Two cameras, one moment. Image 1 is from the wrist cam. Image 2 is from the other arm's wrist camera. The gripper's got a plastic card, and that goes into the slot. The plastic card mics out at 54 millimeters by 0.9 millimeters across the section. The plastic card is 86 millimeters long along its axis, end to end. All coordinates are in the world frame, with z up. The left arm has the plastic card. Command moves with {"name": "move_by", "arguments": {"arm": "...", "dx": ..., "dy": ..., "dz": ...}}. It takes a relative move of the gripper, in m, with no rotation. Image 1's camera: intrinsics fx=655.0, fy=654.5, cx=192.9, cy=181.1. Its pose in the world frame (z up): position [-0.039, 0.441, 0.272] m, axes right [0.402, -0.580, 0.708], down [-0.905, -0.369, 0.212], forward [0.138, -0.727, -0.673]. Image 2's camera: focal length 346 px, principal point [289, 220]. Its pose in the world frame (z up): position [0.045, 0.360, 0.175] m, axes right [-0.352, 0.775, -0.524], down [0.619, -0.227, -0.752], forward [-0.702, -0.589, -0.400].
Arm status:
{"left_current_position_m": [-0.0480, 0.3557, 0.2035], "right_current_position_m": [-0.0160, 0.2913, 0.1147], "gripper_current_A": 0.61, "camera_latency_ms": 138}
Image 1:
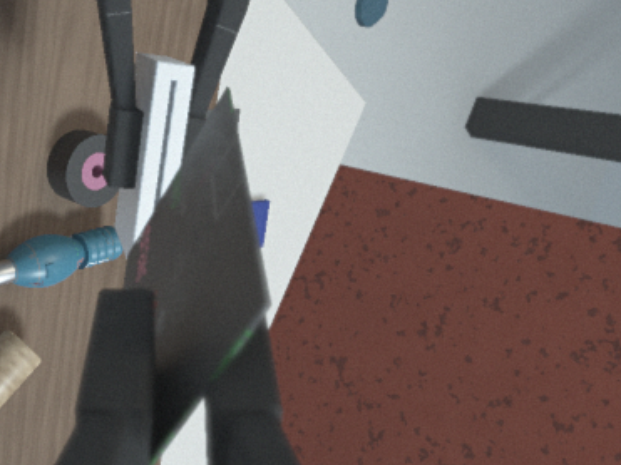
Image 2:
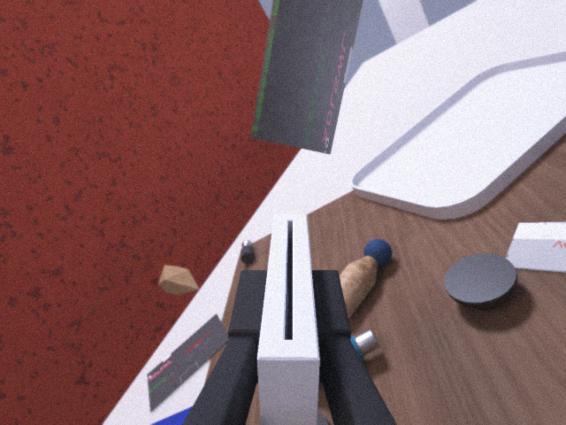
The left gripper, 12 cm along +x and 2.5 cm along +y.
{"name": "move_by", "arguments": {"arm": "left", "dx": 0.1200, "dy": 0.0250, "dz": 0.0000}}
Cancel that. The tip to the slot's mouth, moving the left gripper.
{"name": "move_by", "arguments": {"arm": "left", "dx": 0.0043, "dy": -0.0194, "dz": -0.0257}}
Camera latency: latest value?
138 ms
